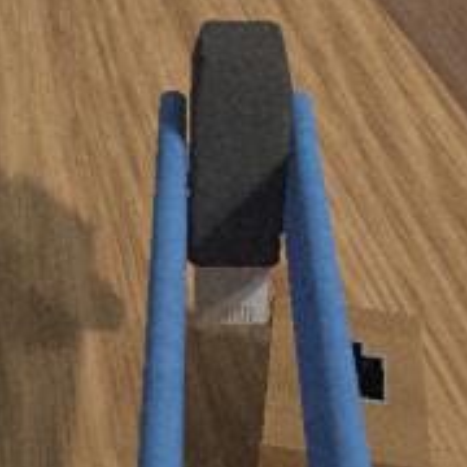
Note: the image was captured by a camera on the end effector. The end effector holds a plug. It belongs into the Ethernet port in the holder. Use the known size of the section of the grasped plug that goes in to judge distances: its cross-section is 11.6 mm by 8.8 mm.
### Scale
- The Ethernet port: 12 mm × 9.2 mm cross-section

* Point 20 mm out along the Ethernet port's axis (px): [356, 290]
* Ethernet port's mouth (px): [345, 373]
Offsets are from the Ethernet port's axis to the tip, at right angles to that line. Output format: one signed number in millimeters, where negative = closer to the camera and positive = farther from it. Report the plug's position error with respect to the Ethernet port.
3.7
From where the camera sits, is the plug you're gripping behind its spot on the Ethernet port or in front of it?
Behind
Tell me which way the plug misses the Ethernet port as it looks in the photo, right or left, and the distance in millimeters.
Left, 19.7 millimeters
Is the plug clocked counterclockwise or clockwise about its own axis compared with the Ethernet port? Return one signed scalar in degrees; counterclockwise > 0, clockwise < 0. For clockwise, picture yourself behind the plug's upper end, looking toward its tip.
9
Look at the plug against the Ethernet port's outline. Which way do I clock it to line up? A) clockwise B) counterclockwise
A
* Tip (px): [228, 305]
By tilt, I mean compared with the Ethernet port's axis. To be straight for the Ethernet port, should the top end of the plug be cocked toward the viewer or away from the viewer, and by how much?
Toward the viewer, 3°
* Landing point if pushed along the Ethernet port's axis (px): [227, 333]
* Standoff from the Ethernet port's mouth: 6.9 mm
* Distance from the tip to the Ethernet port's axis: 20.1 mm
